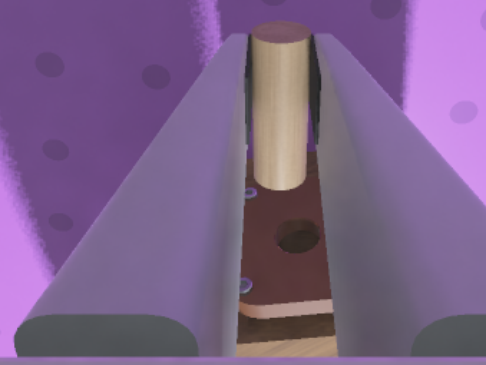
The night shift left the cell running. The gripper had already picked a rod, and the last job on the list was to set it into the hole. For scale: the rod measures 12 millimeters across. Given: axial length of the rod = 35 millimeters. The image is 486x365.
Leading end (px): [279, 173]
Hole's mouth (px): [297, 234]
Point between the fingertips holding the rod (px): [280, 64]
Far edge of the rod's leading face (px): [277, 157]
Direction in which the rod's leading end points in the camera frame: [0.00, 0.91, 0.42]
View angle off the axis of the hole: 45°
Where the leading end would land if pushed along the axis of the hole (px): [297, 272]
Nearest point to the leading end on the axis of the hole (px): [281, 140]

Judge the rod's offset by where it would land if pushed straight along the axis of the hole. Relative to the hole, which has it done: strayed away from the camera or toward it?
toward

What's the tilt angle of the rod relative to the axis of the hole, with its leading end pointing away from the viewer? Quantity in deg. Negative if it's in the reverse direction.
-1

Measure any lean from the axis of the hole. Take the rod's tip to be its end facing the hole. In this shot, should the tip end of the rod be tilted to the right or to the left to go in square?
It should be tilted to the right.
